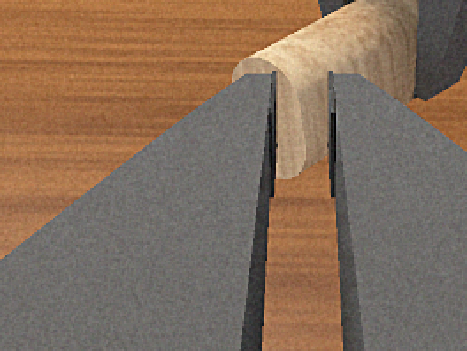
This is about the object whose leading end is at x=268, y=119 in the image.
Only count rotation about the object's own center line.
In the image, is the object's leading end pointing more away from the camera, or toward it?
toward
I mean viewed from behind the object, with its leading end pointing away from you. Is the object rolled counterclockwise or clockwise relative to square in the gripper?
clockwise
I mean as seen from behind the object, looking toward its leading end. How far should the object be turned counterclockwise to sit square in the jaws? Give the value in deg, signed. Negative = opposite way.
12
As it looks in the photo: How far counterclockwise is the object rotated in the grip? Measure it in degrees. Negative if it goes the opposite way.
12
